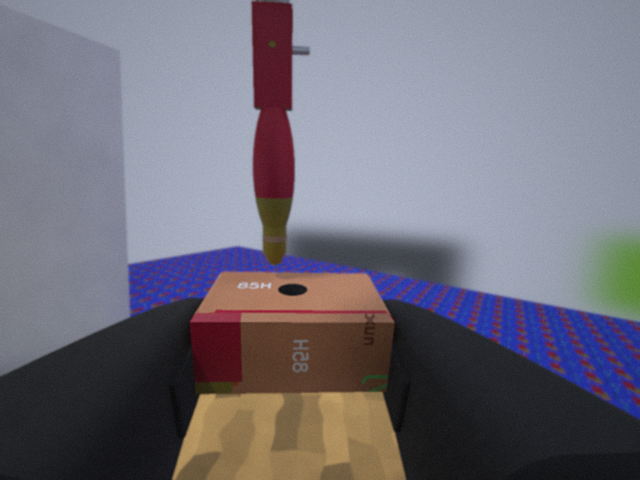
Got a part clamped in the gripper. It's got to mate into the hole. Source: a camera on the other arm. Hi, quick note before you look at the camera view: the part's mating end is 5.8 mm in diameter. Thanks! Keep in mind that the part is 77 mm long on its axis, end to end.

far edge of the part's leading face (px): (275, 261)
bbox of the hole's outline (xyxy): [278, 283, 306, 295]
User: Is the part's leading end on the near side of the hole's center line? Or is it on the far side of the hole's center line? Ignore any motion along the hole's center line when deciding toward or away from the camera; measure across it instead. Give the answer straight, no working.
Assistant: far side
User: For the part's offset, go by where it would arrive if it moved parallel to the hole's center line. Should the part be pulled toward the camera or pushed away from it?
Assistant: pulled
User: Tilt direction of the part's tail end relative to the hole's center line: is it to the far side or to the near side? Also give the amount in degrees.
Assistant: far side, 1°
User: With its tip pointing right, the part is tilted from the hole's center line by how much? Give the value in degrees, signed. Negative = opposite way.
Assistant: 1
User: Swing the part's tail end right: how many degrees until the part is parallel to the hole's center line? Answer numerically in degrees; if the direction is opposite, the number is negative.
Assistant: 1
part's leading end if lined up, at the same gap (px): (293, 273)
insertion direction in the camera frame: [-0.04, 0.96, 0.27]
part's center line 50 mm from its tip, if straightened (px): (275, 33)
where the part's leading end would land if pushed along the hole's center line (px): (274, 277)
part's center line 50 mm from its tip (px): (272, 35)
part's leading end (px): (274, 263)
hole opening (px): (292, 289)
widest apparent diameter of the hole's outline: 29 px
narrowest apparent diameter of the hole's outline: 12 px
